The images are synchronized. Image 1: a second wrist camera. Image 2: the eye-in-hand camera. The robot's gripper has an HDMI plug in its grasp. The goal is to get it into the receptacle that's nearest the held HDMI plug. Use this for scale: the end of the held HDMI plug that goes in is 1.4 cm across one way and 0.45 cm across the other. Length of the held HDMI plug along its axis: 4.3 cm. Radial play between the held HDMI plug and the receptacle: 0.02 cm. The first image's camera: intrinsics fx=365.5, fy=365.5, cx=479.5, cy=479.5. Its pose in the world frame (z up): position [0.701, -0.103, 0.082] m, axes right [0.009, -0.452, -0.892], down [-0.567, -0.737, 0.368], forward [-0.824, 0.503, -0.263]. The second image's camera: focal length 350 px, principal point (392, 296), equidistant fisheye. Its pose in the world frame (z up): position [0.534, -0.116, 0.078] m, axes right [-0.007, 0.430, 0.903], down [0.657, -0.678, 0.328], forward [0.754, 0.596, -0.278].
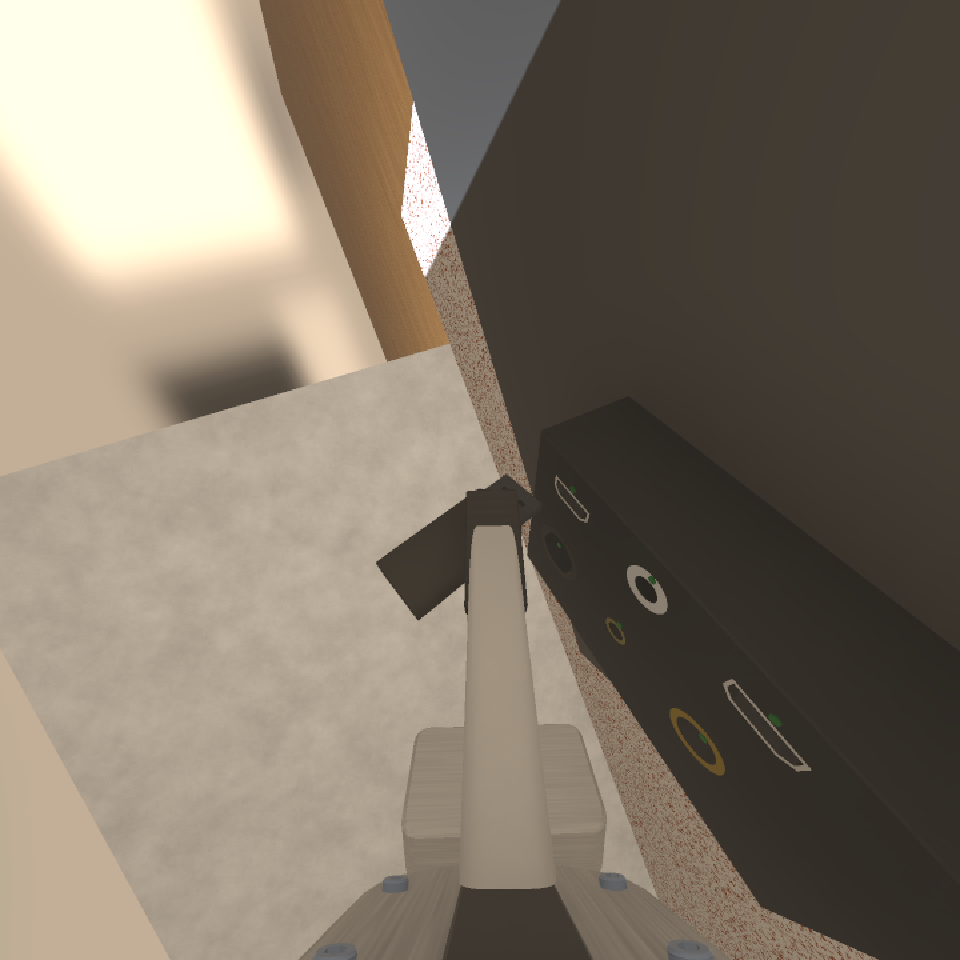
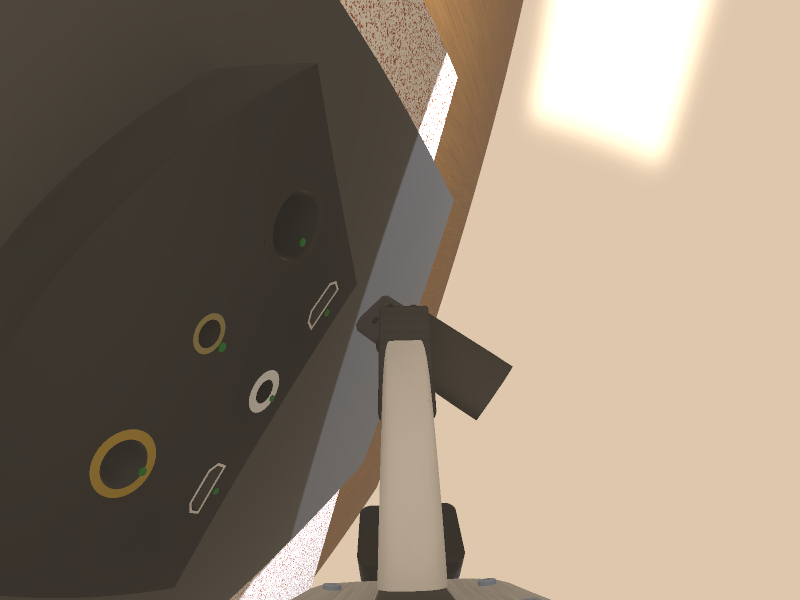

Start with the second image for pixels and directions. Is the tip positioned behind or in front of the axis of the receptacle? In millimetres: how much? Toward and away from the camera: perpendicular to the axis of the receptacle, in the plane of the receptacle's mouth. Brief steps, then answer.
The second image: tip at (371, 310), receptacle at (322, 302)
The first image: tip at (523, 492), receptacle at (570, 500)
Let g be the gap along the axis, d the offset away from the second image's camera, and s the offset downward in the second image
s ≈ -3.2 mm
In the second image it looks 14.2 mm out along the axis: 0.9 g + 0.44 d + 0.01 s = 14.2
In the first image it looks -7.5 mm across the axis (down is positive): -0.83 d + 0.56 s = -7.5
Solving: g = 12.5 mm, d = 6.9 mm
Answer: behind, 6.9 mm

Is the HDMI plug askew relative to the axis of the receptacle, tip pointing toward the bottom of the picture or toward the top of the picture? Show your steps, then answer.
Tip at (371, 310)
30 mm back along its center line: (456, 367)
If it were straight, that would be at (468, 346)
The difference has a component of 23.1 px toward the bottom of the picture
At about 3.68 px/mm, that's 23.1 / 3.68 = 6.3 mm
Its back end leans asin(6.3 / 30) = 12° that way, so its tip points toward the top of the picture
Answer: up

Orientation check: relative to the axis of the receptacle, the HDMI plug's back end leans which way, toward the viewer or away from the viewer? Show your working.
If it were straight, the HDMI plug would be seen about 71° from end-on
It's seen about 64° from end-on
Its back end leans 71 - 64 = 7° toward the viewer, so its tip points away from the viewer
Answer: toward

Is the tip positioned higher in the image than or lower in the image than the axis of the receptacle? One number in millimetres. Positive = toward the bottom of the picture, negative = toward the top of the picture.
-3.2
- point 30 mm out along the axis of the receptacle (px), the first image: (478, 543)
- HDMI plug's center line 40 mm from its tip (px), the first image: (405, 583)
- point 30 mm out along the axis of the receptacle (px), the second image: (419, 341)
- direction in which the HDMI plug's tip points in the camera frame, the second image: [-0.77, -0.49, 0.41]
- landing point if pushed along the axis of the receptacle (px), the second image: (336, 296)
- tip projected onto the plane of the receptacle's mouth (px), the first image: (560, 476)

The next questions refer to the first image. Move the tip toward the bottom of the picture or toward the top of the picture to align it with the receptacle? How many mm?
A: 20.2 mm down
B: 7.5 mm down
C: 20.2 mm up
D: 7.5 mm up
B

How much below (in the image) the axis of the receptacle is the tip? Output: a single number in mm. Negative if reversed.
-7.5
